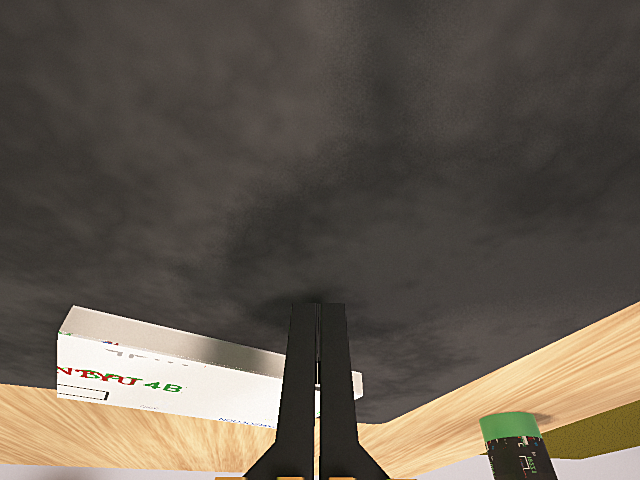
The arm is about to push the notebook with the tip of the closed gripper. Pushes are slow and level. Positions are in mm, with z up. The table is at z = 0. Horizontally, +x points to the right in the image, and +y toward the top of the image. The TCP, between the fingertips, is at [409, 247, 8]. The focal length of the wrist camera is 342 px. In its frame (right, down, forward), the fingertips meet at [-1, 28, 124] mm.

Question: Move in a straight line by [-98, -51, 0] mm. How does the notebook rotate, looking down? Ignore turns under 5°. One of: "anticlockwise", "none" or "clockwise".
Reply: anticlockwise
